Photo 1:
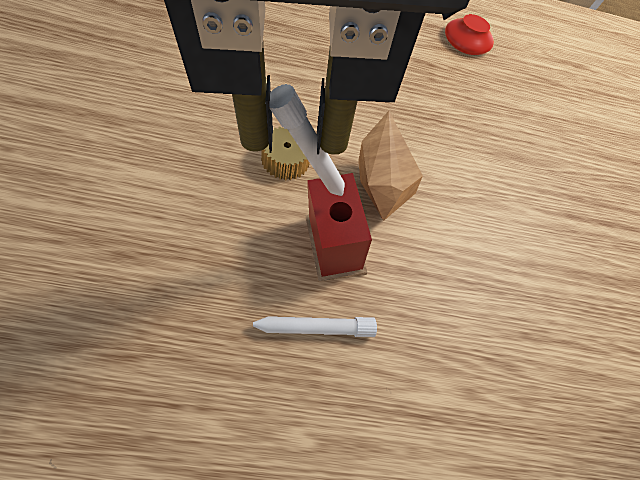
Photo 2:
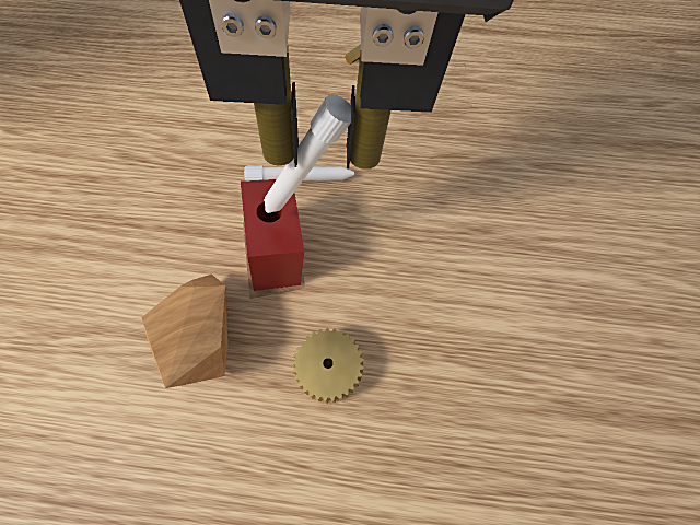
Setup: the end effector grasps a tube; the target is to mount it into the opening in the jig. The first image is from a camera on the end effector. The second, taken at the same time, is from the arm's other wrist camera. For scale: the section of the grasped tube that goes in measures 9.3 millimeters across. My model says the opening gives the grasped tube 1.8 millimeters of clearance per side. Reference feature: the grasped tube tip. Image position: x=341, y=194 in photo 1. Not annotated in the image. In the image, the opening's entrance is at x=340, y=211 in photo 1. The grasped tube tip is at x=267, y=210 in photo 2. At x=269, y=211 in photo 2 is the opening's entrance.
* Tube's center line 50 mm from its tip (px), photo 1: x=304, y=134
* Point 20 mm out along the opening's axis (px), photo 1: x=342, y=192
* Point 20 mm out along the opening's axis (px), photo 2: x=267, y=188
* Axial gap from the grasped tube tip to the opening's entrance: 9.4 mm
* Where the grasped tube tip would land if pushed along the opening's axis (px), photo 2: x=268, y=221
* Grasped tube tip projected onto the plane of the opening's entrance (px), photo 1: x=340, y=203
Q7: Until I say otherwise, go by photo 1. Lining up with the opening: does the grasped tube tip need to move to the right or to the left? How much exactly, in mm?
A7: Right, 0.8 mm
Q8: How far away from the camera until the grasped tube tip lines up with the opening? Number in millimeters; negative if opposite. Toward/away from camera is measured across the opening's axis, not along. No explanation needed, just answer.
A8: -5.5
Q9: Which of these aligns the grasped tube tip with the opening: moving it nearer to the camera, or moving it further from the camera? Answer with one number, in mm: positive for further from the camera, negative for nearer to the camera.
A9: -5.5
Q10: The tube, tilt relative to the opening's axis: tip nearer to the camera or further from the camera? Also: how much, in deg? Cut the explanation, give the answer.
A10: Further, 3.1°
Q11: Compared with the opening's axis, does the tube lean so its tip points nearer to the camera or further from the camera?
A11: Further
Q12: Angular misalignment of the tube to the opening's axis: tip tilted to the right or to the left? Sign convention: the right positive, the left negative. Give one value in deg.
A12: 21.2
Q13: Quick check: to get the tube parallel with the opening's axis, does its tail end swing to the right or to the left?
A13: Right
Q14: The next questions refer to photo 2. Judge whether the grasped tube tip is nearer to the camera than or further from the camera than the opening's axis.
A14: Nearer
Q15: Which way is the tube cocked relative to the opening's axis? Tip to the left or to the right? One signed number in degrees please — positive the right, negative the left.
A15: -21.2
